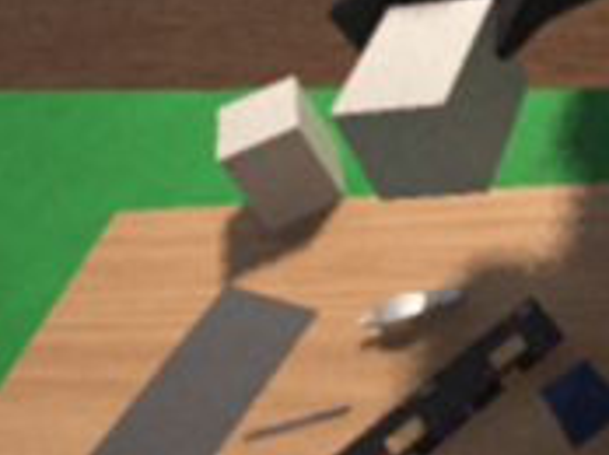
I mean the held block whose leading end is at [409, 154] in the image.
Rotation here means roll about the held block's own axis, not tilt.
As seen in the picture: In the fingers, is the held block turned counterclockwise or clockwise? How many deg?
clockwise, 17°
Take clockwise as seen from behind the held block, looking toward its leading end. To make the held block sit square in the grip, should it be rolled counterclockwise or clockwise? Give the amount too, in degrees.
clockwise, 17°
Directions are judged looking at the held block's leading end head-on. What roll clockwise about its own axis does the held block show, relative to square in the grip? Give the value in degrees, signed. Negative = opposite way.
+17
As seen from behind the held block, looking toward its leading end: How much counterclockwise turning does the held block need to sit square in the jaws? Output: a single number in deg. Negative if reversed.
-17
